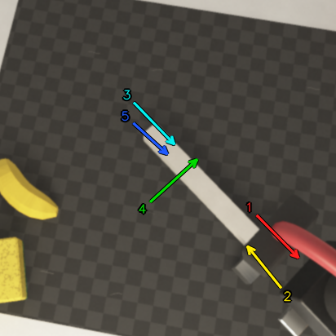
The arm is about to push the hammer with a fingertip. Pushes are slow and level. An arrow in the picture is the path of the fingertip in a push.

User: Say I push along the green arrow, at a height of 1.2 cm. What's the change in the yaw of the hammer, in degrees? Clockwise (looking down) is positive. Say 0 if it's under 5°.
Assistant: 16
